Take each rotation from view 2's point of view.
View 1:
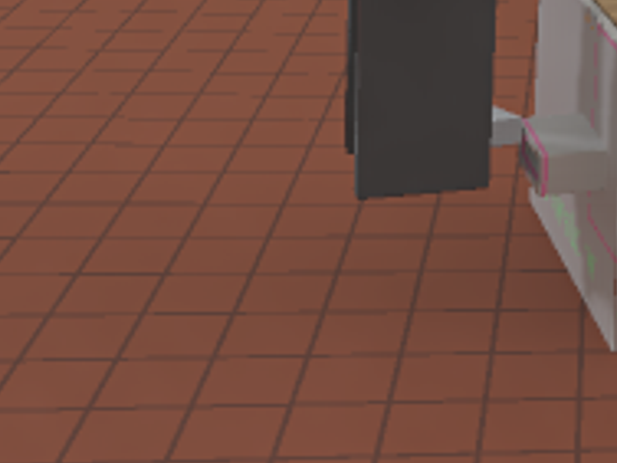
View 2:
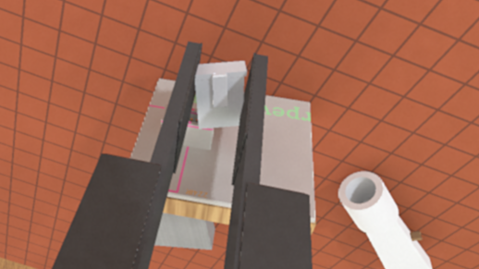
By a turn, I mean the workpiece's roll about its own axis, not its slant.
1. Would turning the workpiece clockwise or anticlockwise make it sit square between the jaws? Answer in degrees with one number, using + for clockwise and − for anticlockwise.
13
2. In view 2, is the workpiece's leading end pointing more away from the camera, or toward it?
away
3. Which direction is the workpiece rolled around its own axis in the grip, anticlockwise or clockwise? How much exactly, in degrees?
13 degrees anticlockwise
